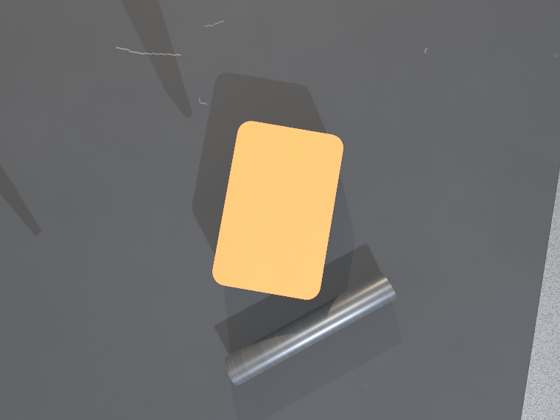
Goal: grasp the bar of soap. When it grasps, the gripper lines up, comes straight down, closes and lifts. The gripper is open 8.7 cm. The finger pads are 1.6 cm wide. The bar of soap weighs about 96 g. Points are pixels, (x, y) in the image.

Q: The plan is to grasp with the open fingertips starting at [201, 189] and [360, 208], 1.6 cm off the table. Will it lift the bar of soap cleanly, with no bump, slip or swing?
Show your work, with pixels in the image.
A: Way in: clear.
The fingers overlap it by 1.0 cm from their tips.
Width at the pads: 5.6 cm
Once gripped, the pads press on it head-on.
Weight: about 96 g
Center of mass: [279, 210], 0.6 cm horizontally from the middle of where it's gripped
The pads can hold that.
Answer: Yes
